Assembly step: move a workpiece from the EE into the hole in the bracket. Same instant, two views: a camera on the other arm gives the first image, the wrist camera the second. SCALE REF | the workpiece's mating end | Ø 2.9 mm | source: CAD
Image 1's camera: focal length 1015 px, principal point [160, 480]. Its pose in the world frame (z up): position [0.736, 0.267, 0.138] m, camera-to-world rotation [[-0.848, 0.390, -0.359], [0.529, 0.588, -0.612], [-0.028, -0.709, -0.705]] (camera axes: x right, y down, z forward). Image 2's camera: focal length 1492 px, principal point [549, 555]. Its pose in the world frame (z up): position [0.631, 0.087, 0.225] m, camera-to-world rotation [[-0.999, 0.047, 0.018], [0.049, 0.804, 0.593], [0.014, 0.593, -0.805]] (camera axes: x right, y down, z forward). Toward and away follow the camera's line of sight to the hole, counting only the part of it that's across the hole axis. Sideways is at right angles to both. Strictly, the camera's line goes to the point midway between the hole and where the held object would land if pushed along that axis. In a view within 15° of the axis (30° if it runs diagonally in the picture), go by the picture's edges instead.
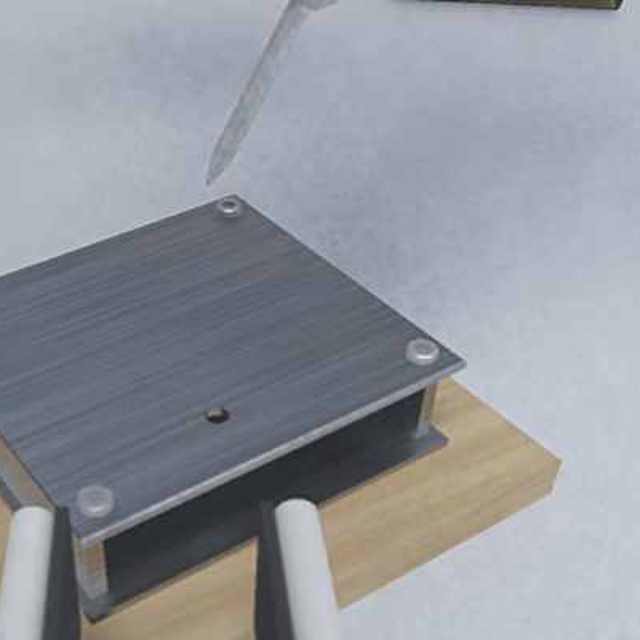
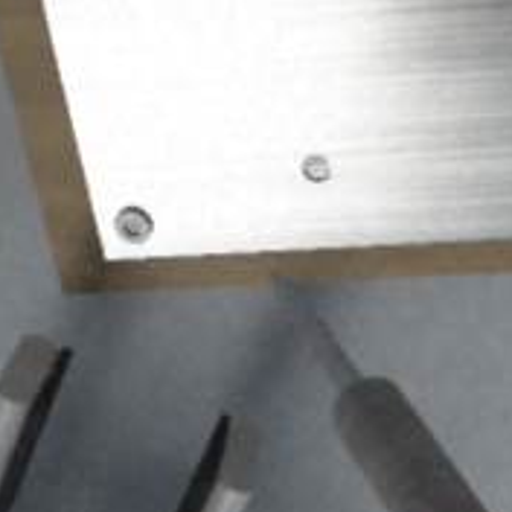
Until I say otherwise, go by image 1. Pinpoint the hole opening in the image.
[217, 415]

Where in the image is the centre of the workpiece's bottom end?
[206, 187]

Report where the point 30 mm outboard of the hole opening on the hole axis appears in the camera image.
[219, 256]

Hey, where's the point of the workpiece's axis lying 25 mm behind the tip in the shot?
[296, 11]

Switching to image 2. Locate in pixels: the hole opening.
[316, 168]

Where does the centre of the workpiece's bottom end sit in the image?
[274, 271]

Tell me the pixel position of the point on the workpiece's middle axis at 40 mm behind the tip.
[413, 477]

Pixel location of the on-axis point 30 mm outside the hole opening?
[288, 263]

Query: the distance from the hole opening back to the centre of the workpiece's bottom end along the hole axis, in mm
39.3 mm

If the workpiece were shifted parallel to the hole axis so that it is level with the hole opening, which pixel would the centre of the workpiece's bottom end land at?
[313, 143]

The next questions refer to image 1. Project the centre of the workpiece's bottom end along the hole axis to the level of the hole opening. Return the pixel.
[205, 403]

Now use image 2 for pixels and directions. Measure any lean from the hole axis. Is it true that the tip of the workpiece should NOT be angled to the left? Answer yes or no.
yes

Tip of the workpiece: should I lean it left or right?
Right.

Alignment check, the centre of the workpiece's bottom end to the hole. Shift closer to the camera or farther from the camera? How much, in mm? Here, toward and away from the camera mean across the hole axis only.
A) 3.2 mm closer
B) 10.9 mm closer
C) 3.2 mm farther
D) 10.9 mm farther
C

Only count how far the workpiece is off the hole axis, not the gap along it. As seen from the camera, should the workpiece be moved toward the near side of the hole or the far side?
far
